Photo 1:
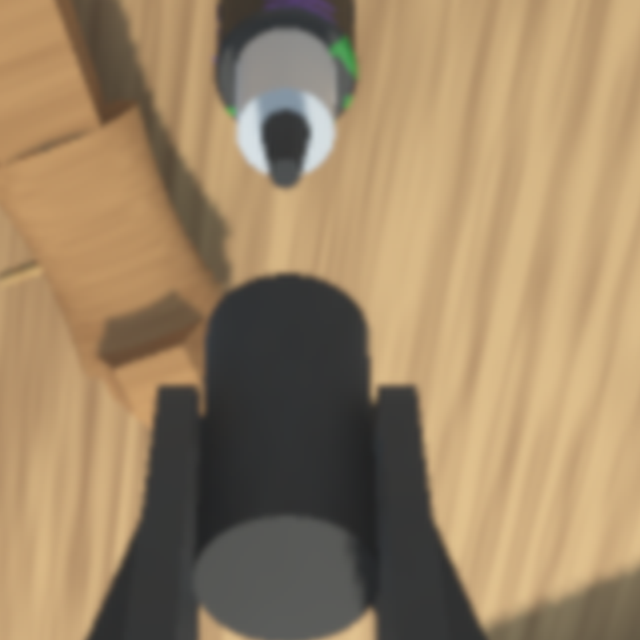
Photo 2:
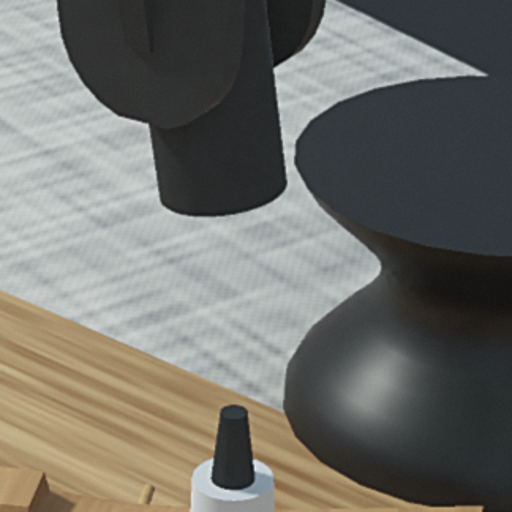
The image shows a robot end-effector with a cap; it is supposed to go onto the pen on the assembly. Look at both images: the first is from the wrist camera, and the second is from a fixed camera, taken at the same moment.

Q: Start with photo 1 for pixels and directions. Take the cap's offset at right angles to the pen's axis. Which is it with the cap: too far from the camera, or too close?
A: Too far from the camera, 2 mm.

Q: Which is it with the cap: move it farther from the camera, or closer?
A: Move it closer to the camera, 2 mm.

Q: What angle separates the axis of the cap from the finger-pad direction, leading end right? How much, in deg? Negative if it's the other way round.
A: 0

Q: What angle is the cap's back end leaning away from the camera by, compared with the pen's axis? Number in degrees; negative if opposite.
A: 9

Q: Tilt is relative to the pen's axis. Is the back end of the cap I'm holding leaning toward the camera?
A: No.
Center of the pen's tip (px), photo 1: (285, 174)
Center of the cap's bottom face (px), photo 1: (287, 335)
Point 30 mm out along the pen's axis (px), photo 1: (284, 338)
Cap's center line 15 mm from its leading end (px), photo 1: (287, 458)
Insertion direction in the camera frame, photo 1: [0.00, -0.57, 0.82]
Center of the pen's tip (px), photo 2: (233, 411)
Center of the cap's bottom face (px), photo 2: (223, 193)
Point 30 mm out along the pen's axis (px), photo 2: (237, 169)
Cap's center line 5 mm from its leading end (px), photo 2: (217, 149)
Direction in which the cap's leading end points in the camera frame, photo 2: [0.13, 0.88, 0.47]
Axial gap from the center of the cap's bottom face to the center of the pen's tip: 27 mm
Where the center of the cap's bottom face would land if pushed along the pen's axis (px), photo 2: (221, 408)
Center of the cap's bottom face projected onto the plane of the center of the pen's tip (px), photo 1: (287, 189)
